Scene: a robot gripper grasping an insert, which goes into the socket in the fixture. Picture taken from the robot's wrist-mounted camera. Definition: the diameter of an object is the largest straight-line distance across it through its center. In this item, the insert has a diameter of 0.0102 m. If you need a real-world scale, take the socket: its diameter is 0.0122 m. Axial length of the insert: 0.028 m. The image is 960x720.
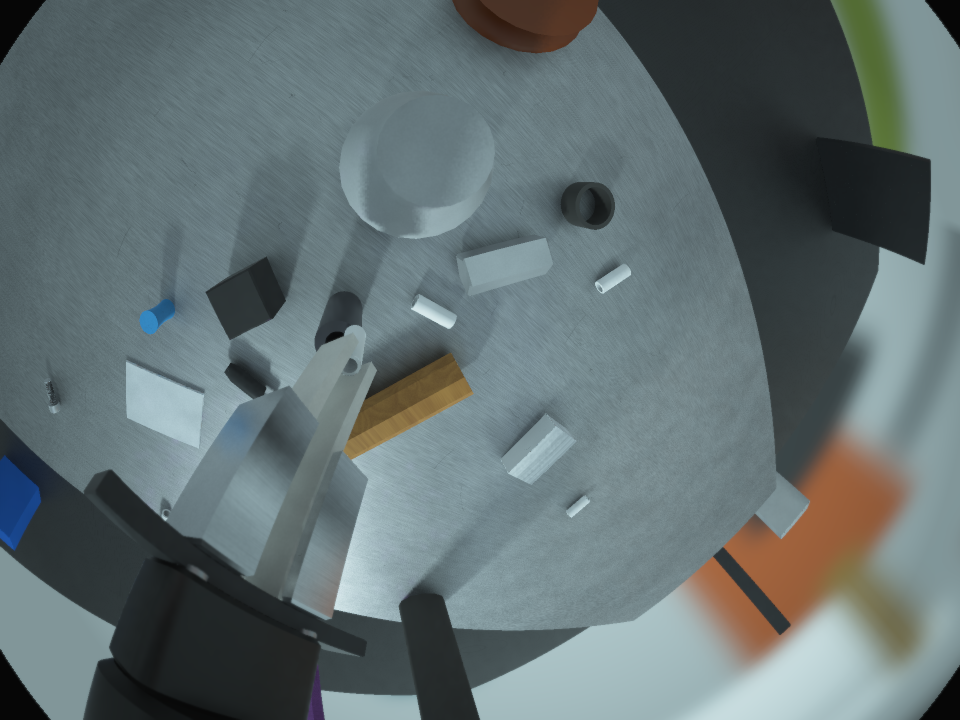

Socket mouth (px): [337, 343]
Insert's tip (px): [355, 335]
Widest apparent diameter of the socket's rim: 25 px
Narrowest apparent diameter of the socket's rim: 24 px
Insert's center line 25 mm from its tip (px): [349, 362]
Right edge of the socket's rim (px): [350, 345]
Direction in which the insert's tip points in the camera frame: [-0.23, -0.49, 0.84]
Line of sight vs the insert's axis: 26.4°
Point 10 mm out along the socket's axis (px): [336, 352]
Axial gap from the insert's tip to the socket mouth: 1 mm
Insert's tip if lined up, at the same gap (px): [337, 343]
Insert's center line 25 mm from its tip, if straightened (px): [353, 358]
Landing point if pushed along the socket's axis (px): [355, 334]
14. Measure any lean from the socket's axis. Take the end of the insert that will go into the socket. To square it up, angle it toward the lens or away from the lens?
Away from the lens
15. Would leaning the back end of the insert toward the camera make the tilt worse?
No
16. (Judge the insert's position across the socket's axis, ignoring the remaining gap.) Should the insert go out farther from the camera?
Yes
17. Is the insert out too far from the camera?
No
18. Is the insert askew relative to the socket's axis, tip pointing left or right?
Right
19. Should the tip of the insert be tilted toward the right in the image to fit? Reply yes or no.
no
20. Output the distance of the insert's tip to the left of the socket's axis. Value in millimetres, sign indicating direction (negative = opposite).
-8
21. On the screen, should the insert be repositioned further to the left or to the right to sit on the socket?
It should be repositioned further to the left.
